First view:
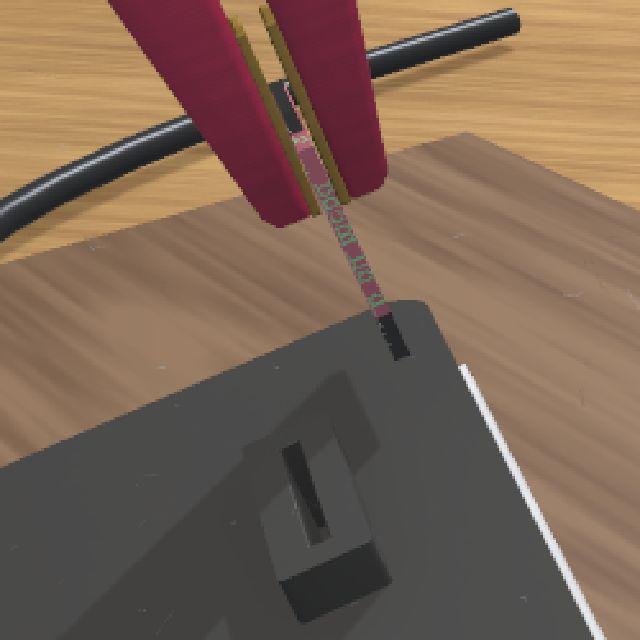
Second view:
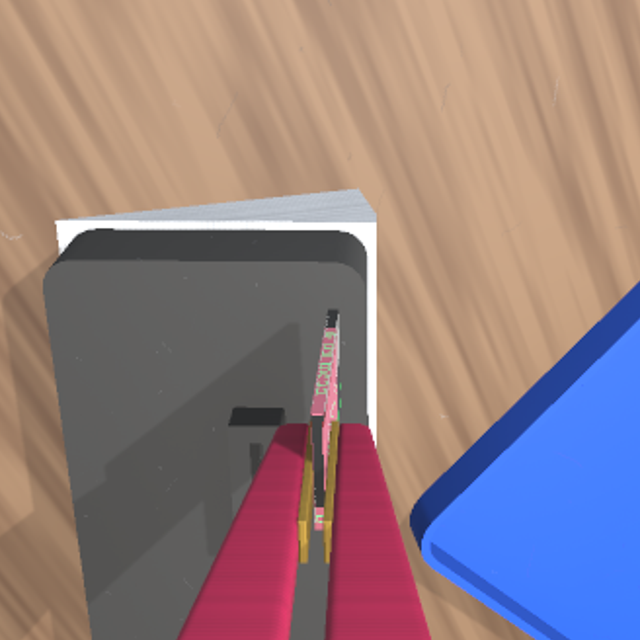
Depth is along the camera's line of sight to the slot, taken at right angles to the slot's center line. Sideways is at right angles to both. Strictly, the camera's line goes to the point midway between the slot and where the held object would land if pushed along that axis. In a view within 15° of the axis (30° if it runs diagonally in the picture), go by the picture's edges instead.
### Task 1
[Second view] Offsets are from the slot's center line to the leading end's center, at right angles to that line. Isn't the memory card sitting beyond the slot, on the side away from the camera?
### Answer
No
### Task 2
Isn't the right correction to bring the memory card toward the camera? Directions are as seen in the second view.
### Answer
No
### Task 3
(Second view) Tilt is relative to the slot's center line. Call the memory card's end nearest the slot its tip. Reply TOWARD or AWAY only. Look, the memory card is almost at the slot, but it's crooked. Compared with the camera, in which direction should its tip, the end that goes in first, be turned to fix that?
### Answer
AWAY
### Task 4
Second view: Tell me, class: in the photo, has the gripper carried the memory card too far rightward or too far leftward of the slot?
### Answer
It has carried it too far rightward.
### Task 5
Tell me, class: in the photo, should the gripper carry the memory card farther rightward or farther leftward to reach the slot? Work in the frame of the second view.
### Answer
It should carry it farther leftward.
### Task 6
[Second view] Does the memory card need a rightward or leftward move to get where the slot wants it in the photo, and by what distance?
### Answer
Leftward, 11.2 mm
